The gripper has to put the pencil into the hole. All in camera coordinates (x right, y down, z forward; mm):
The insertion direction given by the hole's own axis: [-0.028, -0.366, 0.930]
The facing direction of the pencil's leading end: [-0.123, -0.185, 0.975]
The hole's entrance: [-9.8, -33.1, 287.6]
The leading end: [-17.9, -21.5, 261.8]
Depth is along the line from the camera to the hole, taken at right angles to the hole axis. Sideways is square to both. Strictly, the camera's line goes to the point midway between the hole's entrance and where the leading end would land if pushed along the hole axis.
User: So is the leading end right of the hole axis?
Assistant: no
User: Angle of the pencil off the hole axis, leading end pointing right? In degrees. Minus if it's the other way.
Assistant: -5
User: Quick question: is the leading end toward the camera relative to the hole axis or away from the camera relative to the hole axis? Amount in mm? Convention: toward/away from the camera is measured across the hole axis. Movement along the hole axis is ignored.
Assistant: away, 2.1 mm
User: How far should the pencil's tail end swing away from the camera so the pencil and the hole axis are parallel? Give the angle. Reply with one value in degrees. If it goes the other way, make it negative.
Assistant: 11
